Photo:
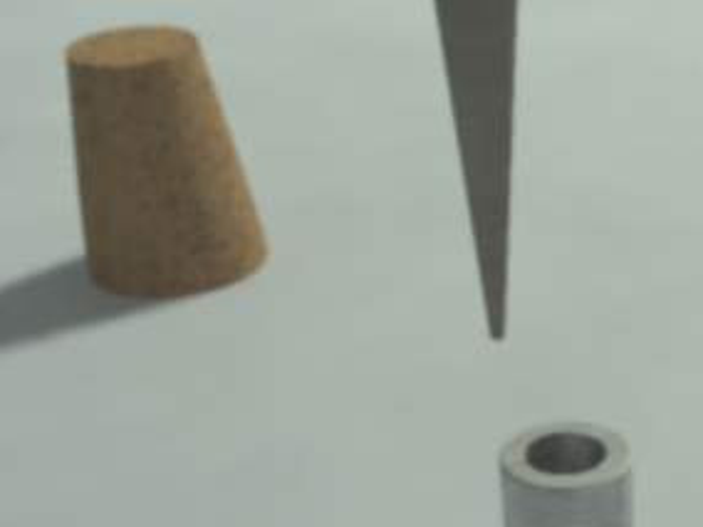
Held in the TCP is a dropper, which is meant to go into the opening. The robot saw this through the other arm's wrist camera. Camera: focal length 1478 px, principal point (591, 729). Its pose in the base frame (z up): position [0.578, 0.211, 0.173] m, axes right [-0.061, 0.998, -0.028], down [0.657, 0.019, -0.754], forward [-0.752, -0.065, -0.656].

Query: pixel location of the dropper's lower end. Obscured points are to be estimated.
(497, 335)
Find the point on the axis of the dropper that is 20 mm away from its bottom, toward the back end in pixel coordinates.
(488, 195)
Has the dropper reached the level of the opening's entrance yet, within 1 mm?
no
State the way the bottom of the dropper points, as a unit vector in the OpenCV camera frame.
[-0.01, 0.50, 0.87]
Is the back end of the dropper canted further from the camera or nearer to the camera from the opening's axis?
nearer
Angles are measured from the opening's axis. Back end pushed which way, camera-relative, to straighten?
Away from the camera.
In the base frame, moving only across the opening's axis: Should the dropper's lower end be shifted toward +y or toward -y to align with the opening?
+y
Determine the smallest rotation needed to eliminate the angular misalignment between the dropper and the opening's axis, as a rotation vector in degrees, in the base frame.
[3, -19, 0]
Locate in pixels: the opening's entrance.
(565, 453)
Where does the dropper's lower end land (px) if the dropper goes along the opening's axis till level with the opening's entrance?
(505, 448)
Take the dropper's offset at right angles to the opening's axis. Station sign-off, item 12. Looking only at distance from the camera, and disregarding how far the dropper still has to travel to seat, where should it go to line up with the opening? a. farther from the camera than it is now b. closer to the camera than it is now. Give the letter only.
b
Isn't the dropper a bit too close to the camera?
No
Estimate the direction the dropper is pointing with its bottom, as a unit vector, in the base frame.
[-0.32, -0.06, -0.94]
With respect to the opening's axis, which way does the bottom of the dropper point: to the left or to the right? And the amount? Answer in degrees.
1 degree left
